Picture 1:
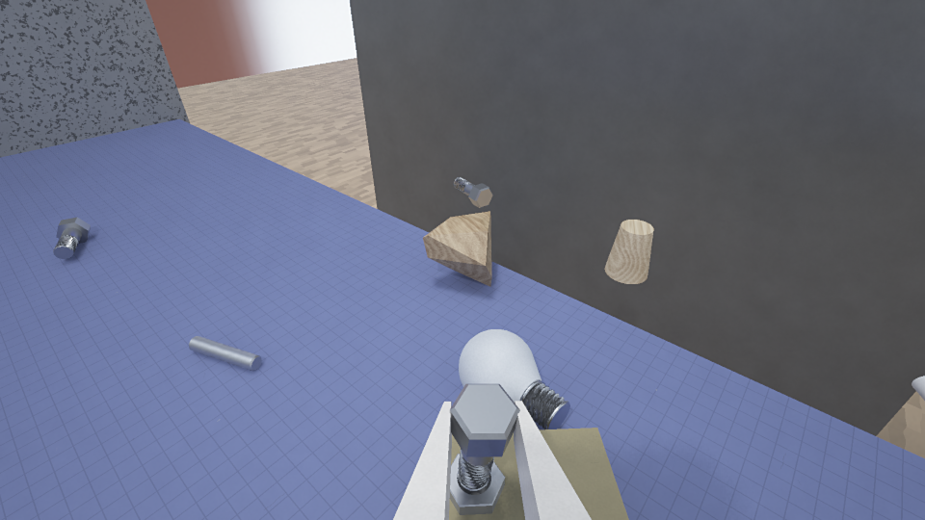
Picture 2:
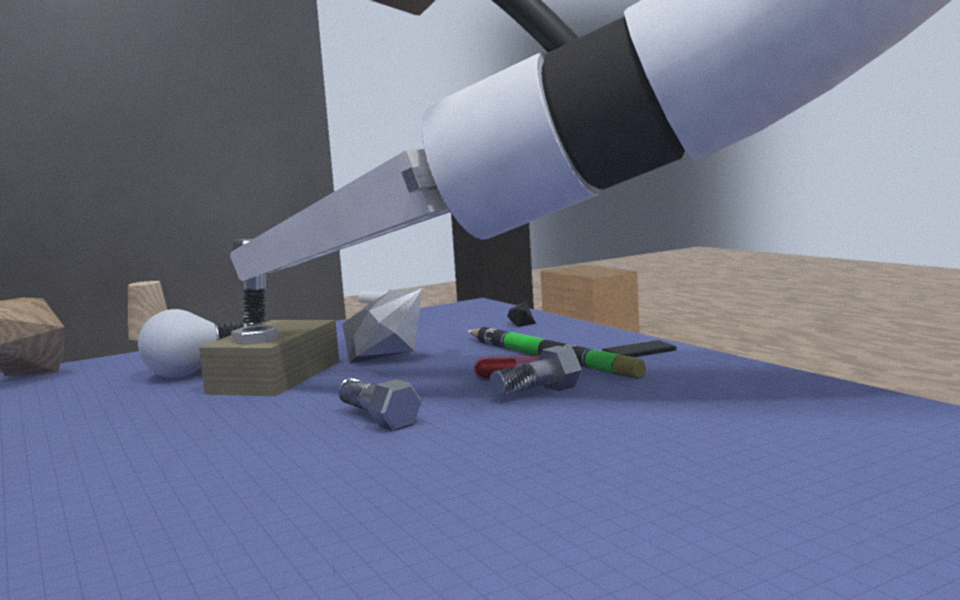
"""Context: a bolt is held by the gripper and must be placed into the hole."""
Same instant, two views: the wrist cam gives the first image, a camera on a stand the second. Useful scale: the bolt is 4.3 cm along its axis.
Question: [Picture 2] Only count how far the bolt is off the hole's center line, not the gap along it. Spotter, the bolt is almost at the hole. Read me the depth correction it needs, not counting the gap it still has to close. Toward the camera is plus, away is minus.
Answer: -0.6 mm

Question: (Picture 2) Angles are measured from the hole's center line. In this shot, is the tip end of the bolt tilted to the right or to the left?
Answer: It's tilted to the left.

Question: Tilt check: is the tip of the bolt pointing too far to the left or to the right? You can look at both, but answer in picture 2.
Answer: left
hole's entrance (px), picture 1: [474, 477]
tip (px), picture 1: [473, 475]
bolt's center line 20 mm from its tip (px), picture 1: [478, 446]
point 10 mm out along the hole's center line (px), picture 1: [474, 462]
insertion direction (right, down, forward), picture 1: [0.01, 0.83, 0.56]
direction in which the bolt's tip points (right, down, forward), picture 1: [-0.07, 0.78, 0.62]
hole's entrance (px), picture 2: [254, 328]
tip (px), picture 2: [254, 323]
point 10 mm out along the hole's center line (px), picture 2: [252, 310]
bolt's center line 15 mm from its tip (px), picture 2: [254, 294]
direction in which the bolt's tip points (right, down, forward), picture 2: [-0.03, 0.99, 0.12]
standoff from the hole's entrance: 3.0 mm
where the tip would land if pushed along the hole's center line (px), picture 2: [254, 329]
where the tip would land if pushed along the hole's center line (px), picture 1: [473, 479]
